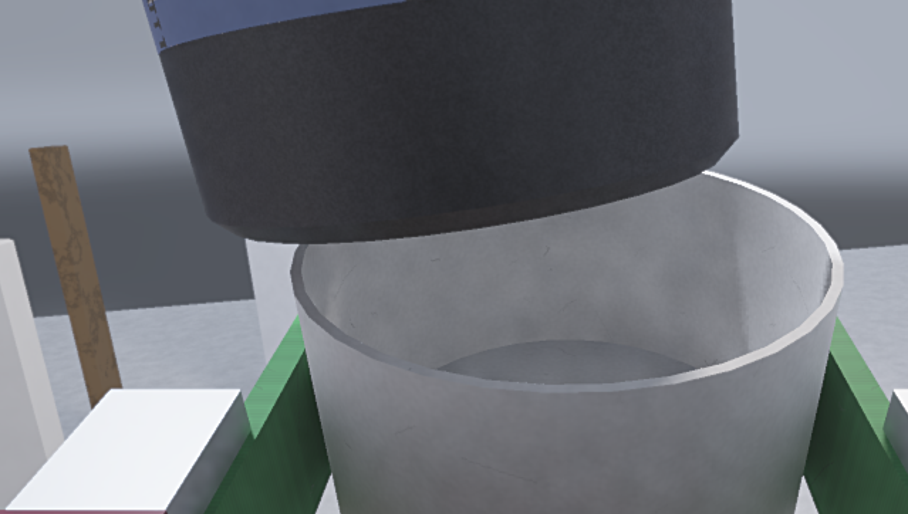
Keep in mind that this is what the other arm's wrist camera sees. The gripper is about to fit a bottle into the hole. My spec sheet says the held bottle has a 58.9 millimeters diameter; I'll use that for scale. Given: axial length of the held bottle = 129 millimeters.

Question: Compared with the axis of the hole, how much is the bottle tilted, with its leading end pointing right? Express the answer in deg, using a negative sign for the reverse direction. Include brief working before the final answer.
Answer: Leading end at [481, 181]
10 mm back along its center line: [466, 92]
If it were straight, that would be at [476, 94]
The difference has a component of 10.9 px left
At about 9.04 px/mm, that's 10.9 / 9.04 = 1.2 mm
Its rear end leans asin(1.2 / 10) = 7° that way, so its leading end points right
Final answer: +7

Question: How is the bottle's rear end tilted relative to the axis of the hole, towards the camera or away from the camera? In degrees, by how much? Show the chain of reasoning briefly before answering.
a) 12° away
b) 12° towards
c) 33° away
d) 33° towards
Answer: If it were straight, the bottle would be seen about 70° from end-on
It's seen about 82° from end-on
Its rear end leans 82 - 70 = 12° away from the camera, so its leading end points towards the camera
Final answer: a

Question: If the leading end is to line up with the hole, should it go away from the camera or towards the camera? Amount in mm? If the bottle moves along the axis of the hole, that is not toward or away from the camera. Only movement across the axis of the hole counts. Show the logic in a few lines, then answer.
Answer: Leading end at [481, 181], hole at [567, 237]
Gap along the axis ≈ 8.5 mm
Pushed straight in, it lands at [485, 247]
Its miss has a component of 8.4 px towards the camera
Scale that way ≈ 3.34 px/mm
Offset = 8.4 / 3.34 = 2.5 mm
Final answer: away, 2.5 mm

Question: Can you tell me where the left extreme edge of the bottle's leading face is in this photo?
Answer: [248, 214]

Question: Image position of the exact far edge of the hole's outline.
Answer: [555, 157]

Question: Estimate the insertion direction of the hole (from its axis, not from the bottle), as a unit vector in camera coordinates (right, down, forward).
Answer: [0.00, 0.86, 0.51]

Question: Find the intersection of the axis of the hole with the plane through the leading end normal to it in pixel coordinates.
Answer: [567, 172]
